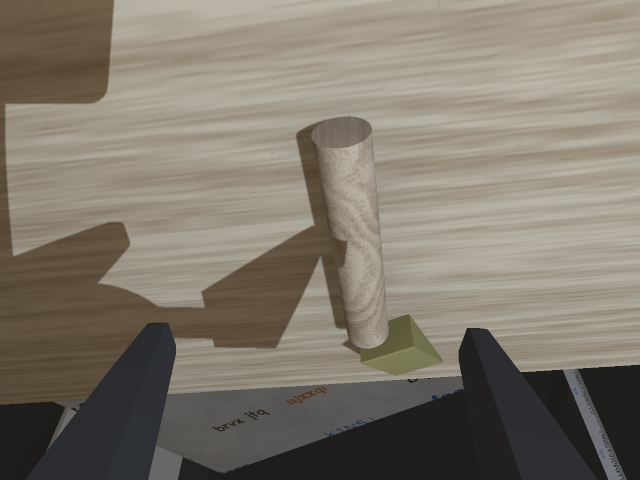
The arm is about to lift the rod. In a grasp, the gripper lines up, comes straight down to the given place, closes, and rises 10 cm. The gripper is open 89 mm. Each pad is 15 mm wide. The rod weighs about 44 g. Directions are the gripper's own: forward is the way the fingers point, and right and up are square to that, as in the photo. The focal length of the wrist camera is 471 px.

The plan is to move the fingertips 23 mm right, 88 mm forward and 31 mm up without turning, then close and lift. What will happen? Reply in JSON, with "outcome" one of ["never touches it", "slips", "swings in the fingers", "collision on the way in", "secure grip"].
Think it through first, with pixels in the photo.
Open fingertips: (268, 107) and (491, 111)
Their height above the table: 16 mm
Way in: clear.
Between the pads: nothing. They close 3 mm to the side of it.
Answer: {"outcome": "never touches it"}

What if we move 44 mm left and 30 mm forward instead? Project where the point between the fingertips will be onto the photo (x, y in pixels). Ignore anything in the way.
(193, 265)

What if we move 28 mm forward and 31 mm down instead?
(317, 324)

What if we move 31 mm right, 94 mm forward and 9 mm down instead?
(387, 182)

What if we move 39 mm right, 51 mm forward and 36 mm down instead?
(408, 291)

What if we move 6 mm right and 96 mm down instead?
(327, 464)

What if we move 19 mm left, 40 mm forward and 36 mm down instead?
(272, 307)

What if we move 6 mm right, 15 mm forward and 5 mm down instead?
(336, 309)

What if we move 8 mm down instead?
(317, 352)
